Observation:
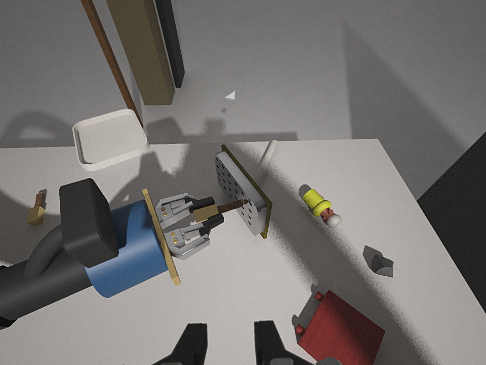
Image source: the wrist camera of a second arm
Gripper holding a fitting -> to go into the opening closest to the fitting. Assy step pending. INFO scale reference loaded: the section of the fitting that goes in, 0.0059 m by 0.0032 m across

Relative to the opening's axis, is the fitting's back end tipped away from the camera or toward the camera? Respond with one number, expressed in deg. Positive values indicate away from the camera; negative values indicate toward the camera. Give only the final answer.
+3
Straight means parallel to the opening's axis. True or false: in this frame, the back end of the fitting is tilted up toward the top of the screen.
True
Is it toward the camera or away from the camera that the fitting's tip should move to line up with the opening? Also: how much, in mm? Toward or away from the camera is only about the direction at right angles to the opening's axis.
Can't tell exactly from this view: somewhere between 10.0 mm toward and 6.0 mm away. I'd look again from closer, or from another side.
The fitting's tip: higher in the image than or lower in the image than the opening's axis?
higher
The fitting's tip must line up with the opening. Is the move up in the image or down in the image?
down
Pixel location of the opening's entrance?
(250, 203)
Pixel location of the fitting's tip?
(248, 200)
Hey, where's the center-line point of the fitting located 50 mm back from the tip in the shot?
(208, 213)
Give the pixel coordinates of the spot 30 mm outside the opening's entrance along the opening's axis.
(228, 214)
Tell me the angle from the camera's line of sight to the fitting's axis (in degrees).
75 deg
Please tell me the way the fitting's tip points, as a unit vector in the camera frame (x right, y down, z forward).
[0.93, -0.26, 0.26]
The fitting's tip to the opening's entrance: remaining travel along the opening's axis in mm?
0.3 mm
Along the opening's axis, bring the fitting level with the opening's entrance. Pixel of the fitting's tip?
(248, 200)
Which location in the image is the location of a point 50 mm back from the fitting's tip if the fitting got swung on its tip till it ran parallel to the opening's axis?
(211, 219)
